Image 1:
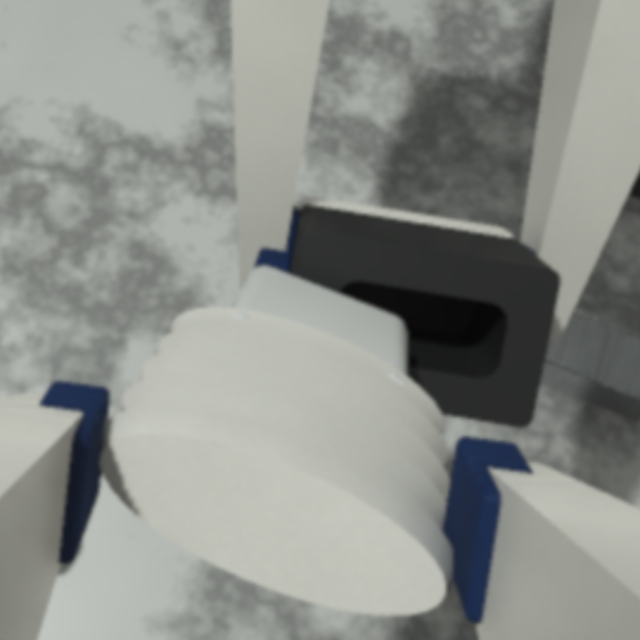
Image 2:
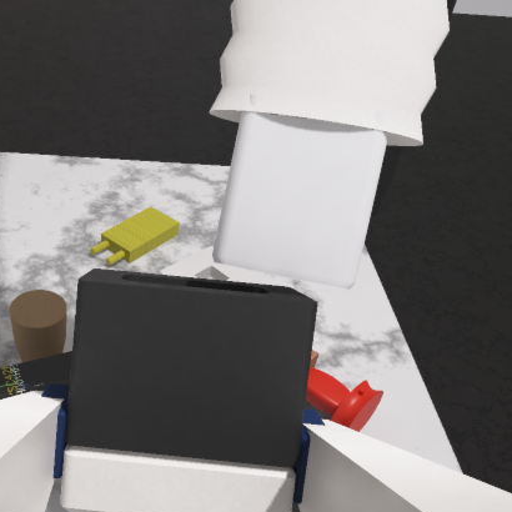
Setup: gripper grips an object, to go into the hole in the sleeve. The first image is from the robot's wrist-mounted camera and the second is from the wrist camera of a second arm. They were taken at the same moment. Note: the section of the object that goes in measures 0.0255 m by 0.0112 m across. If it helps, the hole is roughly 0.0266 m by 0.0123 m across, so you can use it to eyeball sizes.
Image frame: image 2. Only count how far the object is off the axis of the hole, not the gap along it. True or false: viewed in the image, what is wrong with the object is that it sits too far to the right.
True
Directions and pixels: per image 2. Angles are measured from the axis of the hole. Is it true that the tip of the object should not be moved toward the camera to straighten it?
Yes
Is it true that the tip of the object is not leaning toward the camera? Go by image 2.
No
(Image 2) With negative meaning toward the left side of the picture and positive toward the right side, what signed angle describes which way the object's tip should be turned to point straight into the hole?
+5°
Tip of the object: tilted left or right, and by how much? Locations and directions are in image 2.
Left by 5°
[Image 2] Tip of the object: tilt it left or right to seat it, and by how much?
Right by 5°
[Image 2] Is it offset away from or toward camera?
Away
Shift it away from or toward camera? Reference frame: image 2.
Toward
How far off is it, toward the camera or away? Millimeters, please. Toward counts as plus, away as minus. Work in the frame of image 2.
-3 mm
